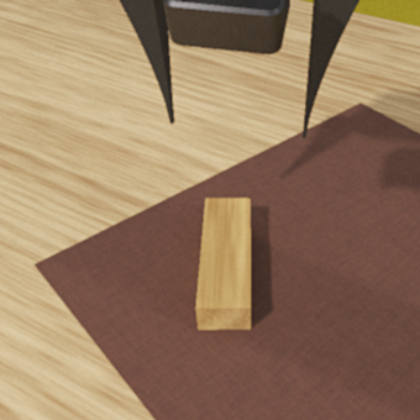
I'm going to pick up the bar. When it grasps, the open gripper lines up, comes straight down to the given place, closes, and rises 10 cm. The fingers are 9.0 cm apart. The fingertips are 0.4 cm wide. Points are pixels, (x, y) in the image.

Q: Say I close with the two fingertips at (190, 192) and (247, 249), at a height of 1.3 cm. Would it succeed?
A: No
